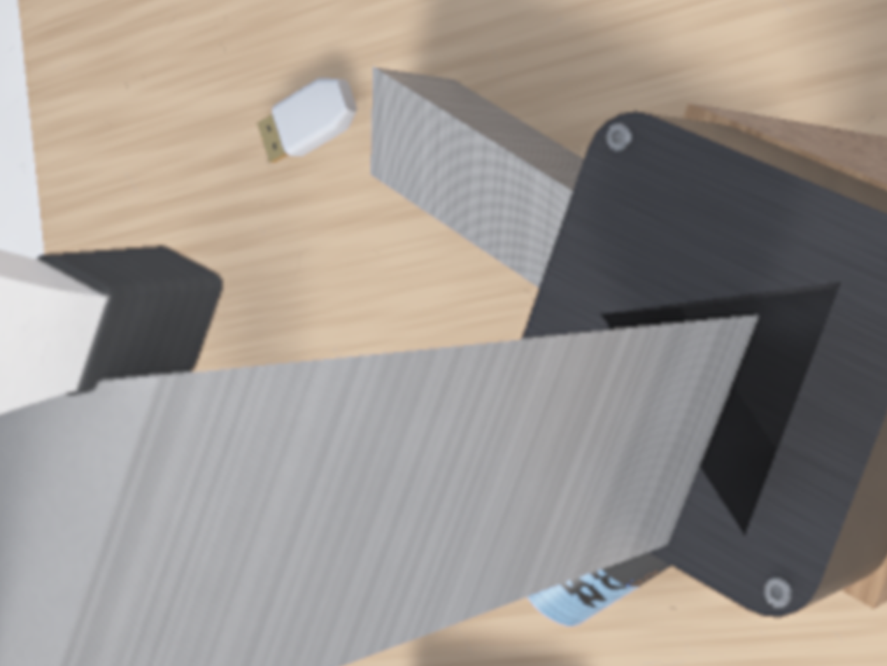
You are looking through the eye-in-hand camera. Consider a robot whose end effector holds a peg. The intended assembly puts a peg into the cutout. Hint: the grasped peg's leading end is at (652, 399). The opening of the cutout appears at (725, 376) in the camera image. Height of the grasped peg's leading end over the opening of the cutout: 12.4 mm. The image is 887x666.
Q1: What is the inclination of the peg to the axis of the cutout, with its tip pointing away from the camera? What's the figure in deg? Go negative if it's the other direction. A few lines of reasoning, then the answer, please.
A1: If it were straight, the peg would be seen about 29° from end-on
It's seen about 27° from end-on
Its back end leans 29 - 27 = 2° toward the camera, so its tip points away from the camera
Answer: 2

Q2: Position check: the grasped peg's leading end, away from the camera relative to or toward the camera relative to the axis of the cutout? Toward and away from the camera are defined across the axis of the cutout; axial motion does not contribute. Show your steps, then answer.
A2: Tip at (652, 399), cutout at (725, 376)
Gap along the axis ≈ 12.4 mm
Pushed straight in, it lands at (689, 392)
Its miss has a component of 38.4 px away from the camera
Scale that way ≈ 5.58 px/mm
Offset = 38.4 / 5.58 = 6.9 mm
Answer: Away

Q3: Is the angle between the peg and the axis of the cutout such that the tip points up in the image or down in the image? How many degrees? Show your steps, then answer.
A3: Tip at (652, 399)
50 mm back along its center line: (472, 433)
If it were straight, that would be at (462, 432)
The difference has a component of 2.4 px down in the image
At about 8.02 px/mm, that's 2.4 / 8.02 = 0.3 mm
Its back end leans asin(0.3 / 50) = 0° that way
Answer: 0°
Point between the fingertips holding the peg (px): (112, 498)
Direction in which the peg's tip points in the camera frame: [0.47, 0.05, 0.88]
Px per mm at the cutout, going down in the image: 6.4
